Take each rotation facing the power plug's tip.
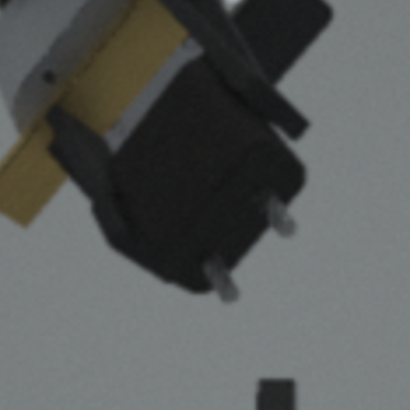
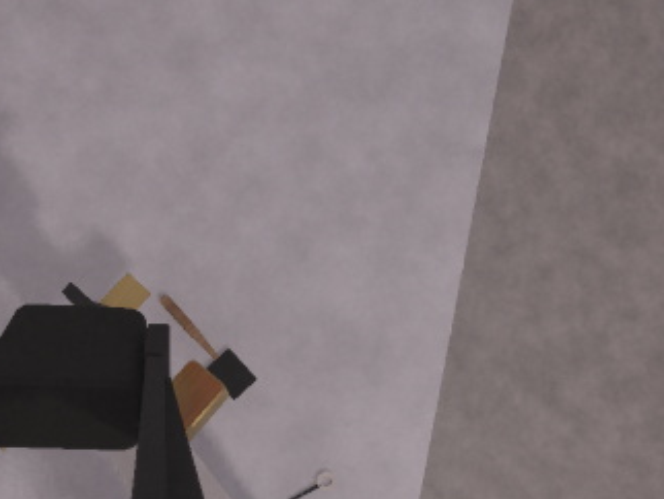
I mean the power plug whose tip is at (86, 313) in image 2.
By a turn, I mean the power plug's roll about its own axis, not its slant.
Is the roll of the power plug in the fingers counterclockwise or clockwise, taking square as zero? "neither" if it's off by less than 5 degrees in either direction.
neither
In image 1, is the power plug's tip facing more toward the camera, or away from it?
Toward
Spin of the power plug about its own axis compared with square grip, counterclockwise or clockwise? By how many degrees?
4 degrees counterclockwise
